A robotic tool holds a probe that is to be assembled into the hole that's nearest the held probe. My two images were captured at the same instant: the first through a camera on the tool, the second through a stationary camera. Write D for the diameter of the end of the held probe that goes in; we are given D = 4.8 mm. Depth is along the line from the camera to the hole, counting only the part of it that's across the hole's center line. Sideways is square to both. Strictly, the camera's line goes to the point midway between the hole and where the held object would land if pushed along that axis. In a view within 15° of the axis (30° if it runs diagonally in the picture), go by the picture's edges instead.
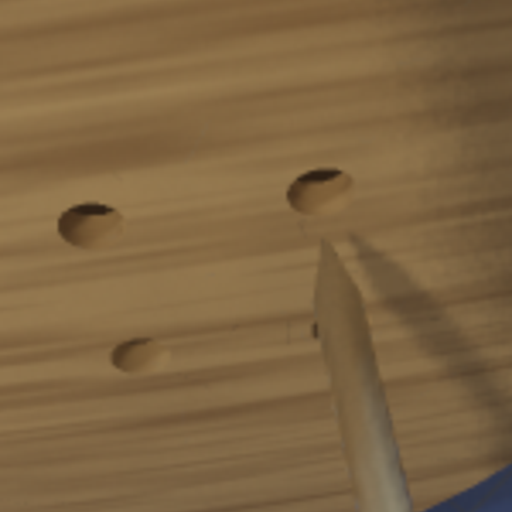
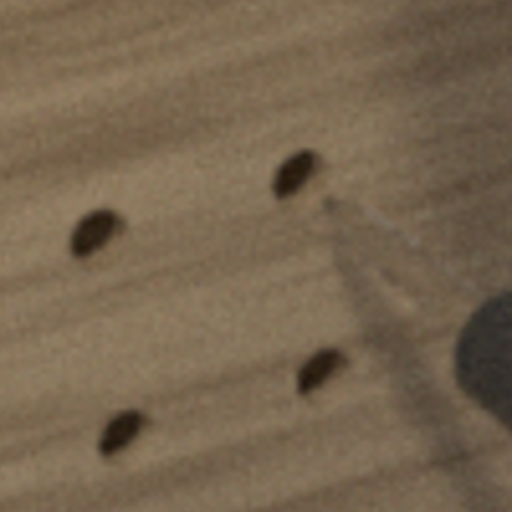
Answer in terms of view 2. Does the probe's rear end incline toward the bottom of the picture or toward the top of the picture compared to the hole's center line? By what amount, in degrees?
1.4° down
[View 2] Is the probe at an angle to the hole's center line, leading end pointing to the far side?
no
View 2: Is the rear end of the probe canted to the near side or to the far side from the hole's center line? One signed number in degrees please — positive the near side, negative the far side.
-3.9
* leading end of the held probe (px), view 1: (324, 239)
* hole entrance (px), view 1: (321, 192)
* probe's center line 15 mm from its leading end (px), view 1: (352, 370)
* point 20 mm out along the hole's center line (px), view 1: (351, 354)
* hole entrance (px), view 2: (302, 180)
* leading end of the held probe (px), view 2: (323, 200)
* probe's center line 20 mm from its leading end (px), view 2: (415, 273)
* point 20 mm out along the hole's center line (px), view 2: (386, 242)
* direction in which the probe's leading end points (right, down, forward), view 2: [-0.47, -0.45, 0.76]
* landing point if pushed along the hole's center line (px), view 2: (298, 182)
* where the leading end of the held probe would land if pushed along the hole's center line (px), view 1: (316, 193)
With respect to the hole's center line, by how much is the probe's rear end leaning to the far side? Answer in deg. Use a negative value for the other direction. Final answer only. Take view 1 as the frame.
3.8
